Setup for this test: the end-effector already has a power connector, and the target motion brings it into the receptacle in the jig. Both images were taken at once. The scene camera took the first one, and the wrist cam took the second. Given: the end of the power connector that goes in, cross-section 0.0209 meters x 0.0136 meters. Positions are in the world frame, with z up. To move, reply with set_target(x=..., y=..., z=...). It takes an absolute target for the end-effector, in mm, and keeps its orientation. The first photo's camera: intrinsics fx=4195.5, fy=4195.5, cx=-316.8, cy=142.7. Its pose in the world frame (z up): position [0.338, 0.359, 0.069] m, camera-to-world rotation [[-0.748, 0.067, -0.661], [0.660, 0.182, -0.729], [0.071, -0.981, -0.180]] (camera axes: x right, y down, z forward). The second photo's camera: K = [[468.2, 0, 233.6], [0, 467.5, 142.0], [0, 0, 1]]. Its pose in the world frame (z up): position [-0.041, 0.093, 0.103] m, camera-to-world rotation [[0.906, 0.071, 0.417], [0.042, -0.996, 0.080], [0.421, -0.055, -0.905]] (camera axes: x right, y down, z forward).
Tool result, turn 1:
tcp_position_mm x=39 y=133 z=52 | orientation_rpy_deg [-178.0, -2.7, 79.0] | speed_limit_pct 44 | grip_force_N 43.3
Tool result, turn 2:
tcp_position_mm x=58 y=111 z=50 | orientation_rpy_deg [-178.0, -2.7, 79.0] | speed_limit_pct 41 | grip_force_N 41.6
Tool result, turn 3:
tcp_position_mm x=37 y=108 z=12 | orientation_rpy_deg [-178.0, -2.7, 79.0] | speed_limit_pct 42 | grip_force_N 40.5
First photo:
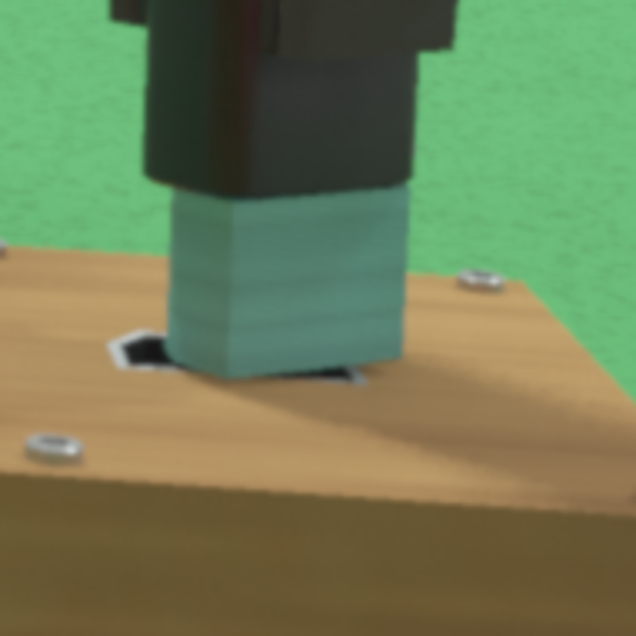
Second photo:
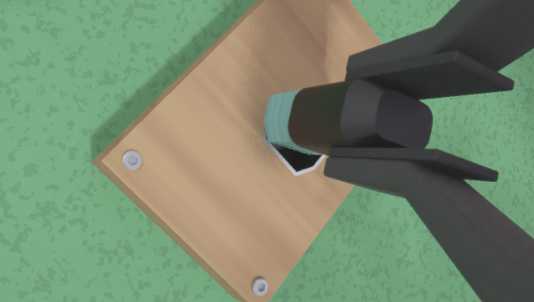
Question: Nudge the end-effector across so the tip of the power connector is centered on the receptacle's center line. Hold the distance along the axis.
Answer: set_target(x=38, y=104, z=12)

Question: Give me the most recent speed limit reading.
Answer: 42%
